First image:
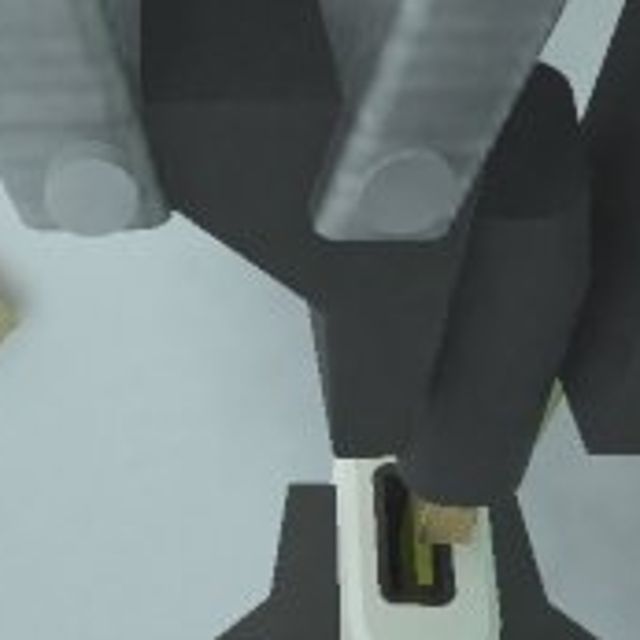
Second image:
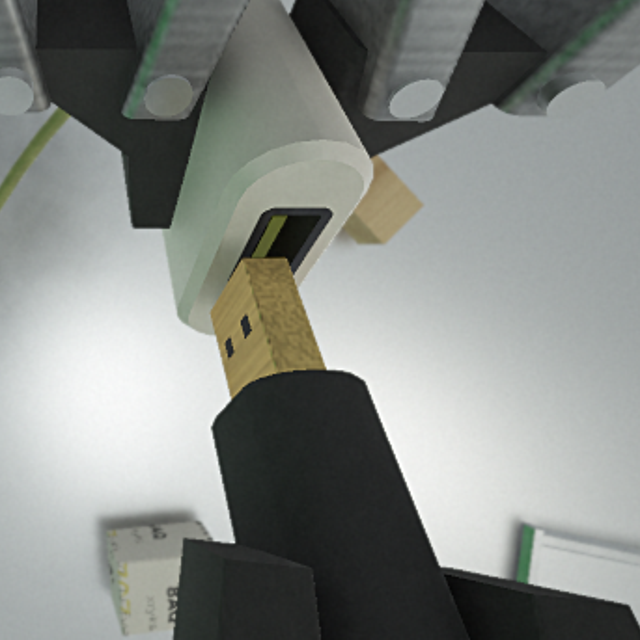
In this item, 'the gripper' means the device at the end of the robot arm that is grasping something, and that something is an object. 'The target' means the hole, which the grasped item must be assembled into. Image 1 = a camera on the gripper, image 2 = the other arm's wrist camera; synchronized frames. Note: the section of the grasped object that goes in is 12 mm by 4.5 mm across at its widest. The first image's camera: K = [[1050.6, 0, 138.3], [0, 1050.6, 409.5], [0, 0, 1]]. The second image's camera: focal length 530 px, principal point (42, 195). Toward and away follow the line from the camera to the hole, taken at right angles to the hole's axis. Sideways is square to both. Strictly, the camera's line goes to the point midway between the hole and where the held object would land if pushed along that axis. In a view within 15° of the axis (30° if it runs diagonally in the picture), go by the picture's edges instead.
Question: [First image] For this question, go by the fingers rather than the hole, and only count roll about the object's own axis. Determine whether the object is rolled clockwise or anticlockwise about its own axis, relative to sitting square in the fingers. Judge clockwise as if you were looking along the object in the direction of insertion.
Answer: Clockwise

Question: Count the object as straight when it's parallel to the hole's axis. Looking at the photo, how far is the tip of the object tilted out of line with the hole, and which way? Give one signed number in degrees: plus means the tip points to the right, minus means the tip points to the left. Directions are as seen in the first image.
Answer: 3°

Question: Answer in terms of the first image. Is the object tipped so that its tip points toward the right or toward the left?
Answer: Its tip points toward the right.

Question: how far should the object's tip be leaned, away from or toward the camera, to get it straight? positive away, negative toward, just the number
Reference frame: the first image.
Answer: +2°

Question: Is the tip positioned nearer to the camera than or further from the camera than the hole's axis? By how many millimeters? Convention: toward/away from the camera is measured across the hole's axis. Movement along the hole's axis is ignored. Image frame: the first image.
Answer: Further, 4.4 mm

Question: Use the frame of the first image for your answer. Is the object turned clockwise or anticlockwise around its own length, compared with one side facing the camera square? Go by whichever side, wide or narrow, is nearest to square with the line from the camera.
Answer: Anticlockwise
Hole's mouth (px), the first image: (412, 531)
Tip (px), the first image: (440, 487)
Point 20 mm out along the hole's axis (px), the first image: (442, 424)
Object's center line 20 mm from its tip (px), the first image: (465, 360)
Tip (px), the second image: (244, 286)
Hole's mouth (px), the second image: (275, 251)
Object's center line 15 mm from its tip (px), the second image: (289, 436)
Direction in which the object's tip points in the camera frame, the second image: [-0.02, -0.78, 0.62]
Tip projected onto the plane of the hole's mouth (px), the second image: (240, 271)
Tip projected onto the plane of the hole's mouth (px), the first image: (437, 495)

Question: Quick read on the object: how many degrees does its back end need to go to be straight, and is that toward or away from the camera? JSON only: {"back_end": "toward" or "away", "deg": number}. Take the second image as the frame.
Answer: {"back_end": "toward", "deg": 3}
